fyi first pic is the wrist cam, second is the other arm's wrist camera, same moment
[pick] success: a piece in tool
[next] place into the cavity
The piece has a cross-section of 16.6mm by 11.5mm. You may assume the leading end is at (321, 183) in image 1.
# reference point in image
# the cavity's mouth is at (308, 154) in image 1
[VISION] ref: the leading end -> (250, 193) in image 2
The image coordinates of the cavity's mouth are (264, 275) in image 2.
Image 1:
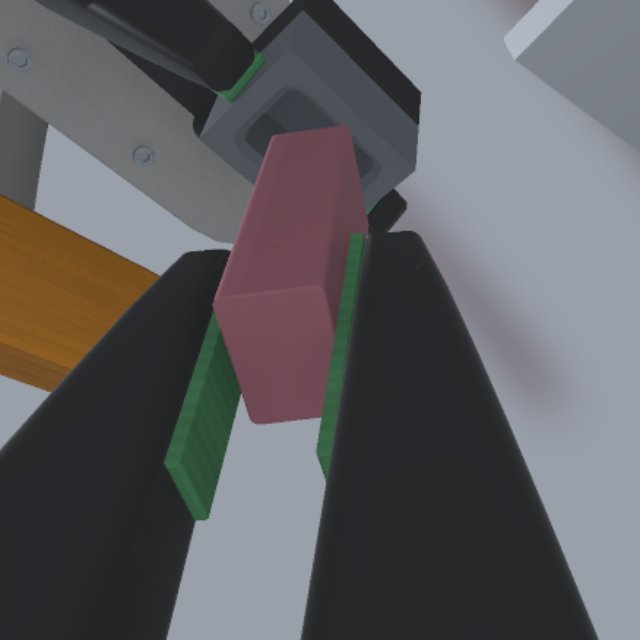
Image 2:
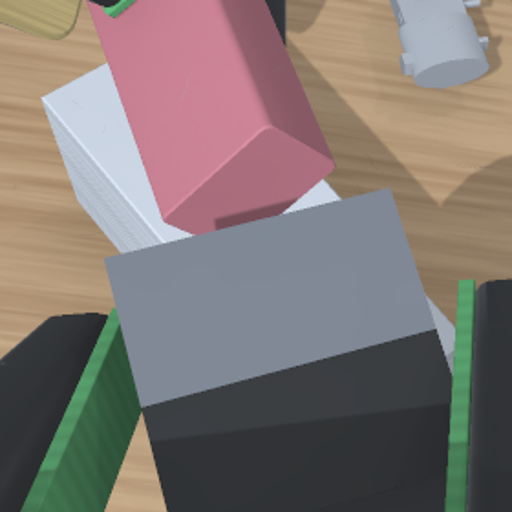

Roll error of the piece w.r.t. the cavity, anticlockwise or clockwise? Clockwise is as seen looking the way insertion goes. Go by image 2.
clockwise
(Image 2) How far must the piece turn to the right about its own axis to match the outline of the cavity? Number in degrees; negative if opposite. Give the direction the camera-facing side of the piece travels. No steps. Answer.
35
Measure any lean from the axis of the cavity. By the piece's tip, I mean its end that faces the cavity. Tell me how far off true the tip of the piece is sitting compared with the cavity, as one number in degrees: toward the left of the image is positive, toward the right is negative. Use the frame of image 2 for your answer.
-4°
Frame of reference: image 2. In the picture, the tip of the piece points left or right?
right
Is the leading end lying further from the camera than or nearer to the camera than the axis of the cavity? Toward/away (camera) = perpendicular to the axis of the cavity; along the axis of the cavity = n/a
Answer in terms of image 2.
further
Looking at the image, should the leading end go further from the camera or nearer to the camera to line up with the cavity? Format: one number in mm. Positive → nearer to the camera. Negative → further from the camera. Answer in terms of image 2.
3.9
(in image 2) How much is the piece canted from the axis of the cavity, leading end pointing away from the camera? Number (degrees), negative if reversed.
-7
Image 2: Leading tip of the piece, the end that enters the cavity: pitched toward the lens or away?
Toward the lens
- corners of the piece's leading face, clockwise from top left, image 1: (269, 134), (349, 124), (369, 229), (295, 238)
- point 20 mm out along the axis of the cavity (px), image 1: (290, 225)
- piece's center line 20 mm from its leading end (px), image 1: (308, 246)
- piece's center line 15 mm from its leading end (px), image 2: (210, 90)
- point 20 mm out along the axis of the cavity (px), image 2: (216, 109)
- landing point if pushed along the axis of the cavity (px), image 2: (279, 290)
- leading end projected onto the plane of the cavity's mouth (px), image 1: (330, 144)
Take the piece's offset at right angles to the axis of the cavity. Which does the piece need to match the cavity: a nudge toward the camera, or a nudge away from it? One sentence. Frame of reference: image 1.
It needs a nudge away from the camera.
